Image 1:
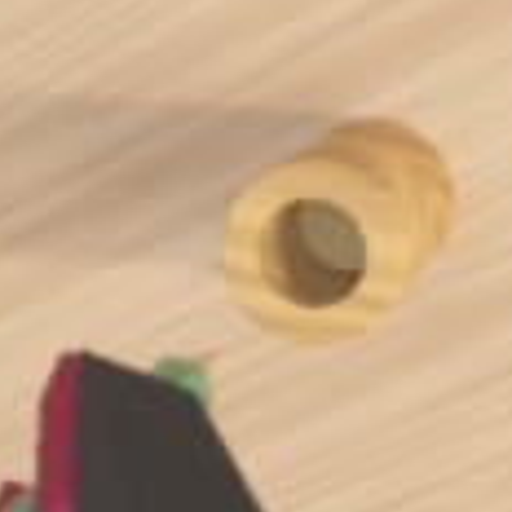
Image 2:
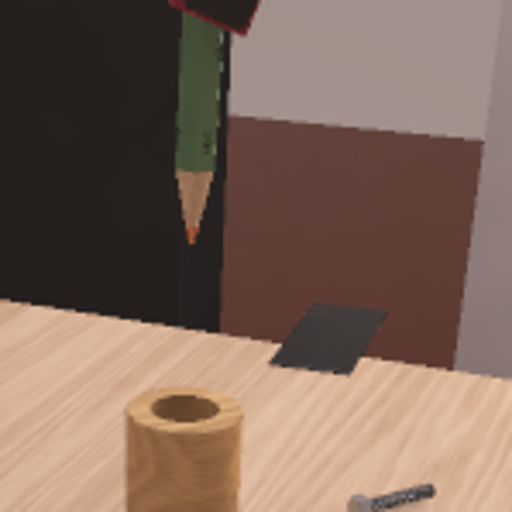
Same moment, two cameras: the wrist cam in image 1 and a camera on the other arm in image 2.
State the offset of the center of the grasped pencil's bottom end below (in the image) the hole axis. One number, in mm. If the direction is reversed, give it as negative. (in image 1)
4.5
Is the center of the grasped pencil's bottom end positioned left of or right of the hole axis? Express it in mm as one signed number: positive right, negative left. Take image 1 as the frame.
-2.8
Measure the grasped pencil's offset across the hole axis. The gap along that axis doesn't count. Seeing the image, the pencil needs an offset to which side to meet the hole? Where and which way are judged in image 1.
The right
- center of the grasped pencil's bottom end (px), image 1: (212, 355)
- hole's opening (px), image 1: (311, 253)
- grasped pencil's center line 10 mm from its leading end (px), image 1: (190, 378)
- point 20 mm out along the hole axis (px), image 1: (275, 286)
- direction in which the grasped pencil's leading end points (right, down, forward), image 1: [0.32, -0.31, 0.89]
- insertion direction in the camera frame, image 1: [0.34, -0.30, 0.89]
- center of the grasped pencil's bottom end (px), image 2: (191, 243)
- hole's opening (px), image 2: (184, 408)
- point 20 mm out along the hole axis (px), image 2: (186, 321)
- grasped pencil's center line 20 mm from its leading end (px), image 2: (196, 141)
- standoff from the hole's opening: 38.2 mm
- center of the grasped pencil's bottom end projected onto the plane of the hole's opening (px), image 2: (186, 418)
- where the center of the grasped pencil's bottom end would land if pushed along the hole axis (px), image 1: (290, 284)
